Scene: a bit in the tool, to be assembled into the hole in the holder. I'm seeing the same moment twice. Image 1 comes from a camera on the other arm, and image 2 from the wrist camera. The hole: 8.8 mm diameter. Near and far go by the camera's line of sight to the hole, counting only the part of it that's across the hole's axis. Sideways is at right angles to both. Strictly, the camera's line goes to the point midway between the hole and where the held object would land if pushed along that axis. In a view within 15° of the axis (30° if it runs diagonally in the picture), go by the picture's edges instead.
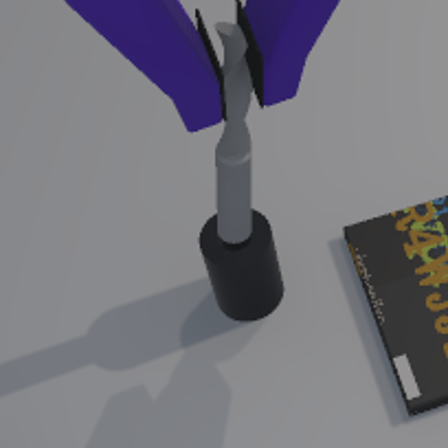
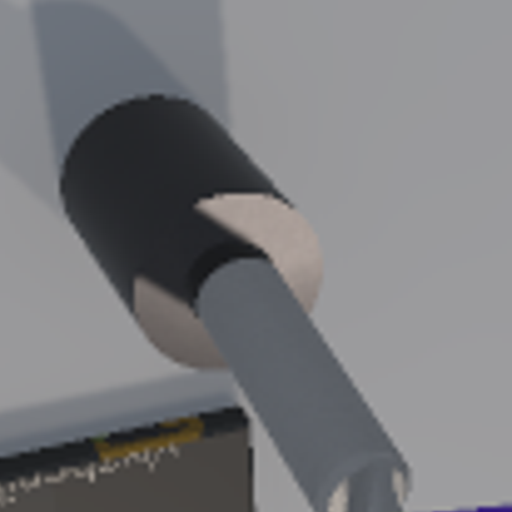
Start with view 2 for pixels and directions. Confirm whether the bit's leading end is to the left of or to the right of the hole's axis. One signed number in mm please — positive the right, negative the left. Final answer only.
0.0

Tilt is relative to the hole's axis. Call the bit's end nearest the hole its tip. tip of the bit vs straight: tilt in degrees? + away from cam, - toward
-8°

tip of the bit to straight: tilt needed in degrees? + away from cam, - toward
+8°
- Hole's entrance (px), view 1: (235, 236)
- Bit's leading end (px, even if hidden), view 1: (234, 231)
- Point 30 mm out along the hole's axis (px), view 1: (217, 167)
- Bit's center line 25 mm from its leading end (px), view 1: (233, 169)
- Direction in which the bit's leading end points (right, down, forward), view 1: [-0.14, 0.69, 0.71]
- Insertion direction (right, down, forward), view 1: [-0.01, 0.64, 0.76]
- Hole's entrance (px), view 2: (230, 282)
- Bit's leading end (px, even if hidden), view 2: (237, 292)
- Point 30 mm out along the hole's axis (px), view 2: (342, 428)
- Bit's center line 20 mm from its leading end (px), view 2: (314, 413)
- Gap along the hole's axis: 2.1 mm
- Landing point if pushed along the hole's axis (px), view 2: (230, 283)
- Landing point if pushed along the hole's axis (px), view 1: (235, 236)

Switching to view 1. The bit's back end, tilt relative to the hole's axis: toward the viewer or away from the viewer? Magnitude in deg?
Away, 1°

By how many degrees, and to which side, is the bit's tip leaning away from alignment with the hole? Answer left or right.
8 degrees, left

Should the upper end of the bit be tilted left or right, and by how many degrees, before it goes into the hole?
Left, 8 degrees
